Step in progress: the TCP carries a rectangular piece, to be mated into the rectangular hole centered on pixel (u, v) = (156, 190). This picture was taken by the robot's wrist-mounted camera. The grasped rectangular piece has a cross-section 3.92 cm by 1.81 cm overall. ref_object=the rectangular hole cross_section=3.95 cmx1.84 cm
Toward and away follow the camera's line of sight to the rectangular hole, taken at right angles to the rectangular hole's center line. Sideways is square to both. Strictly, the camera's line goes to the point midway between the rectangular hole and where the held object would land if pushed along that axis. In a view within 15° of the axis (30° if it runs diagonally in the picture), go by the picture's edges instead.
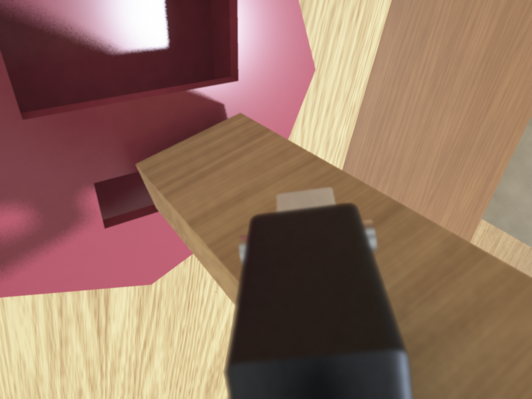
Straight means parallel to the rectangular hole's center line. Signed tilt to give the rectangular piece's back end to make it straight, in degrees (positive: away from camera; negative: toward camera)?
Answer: +3°

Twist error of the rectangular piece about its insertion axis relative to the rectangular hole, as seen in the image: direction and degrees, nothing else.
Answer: counterclockwise 13°

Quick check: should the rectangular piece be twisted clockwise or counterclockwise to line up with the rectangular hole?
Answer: clockwise

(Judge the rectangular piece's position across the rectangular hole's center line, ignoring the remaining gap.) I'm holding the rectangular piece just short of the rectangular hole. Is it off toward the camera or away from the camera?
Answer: It's off toward the camera.

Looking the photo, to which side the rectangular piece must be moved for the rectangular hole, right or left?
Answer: Left

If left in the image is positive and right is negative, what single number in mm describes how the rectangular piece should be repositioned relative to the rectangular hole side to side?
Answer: +17.6 mm

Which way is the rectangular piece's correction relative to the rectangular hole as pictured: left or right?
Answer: Left
